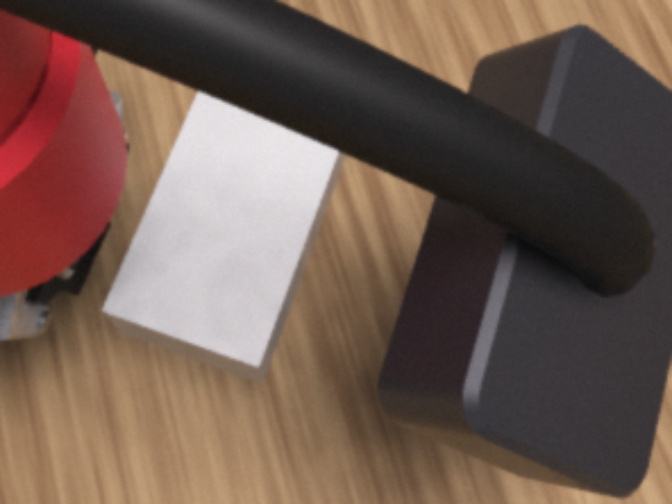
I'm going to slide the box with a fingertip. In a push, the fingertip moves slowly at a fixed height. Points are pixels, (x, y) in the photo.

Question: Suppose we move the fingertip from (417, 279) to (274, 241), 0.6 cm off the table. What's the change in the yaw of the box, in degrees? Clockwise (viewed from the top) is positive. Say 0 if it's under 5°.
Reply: 0
